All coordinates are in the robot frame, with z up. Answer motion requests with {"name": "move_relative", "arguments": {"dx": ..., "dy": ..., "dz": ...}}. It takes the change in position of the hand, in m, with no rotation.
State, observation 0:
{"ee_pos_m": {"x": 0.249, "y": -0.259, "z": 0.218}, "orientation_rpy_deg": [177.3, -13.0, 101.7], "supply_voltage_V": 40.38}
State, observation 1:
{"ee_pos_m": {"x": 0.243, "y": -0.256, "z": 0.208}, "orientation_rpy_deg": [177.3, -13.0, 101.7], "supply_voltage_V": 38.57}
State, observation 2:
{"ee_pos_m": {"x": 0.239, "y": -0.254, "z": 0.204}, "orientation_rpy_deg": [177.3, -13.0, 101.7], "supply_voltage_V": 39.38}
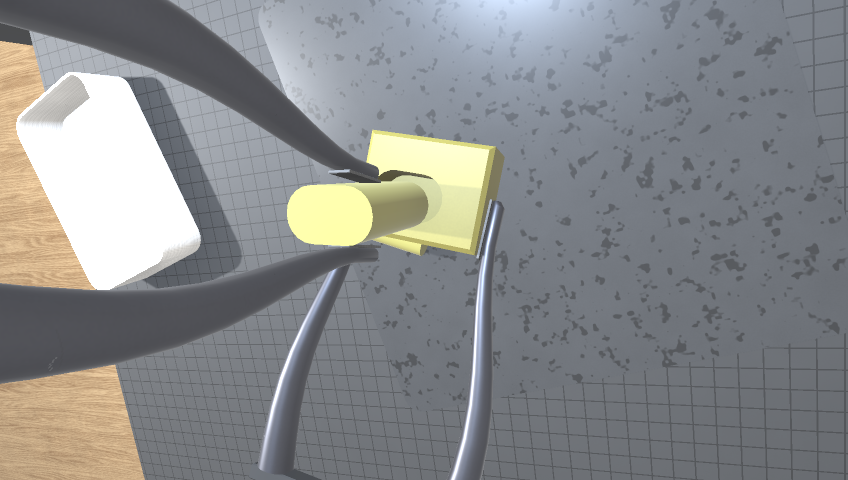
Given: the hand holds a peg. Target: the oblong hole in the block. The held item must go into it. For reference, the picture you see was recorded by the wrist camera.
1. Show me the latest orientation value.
[177.3, -13.0, 101.7]
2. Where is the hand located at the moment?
{"x": 0.239, "y": -0.254, "z": 0.204}
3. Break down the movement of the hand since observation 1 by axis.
{"x": -0.004, "y": 0.002, "z": -0.004}
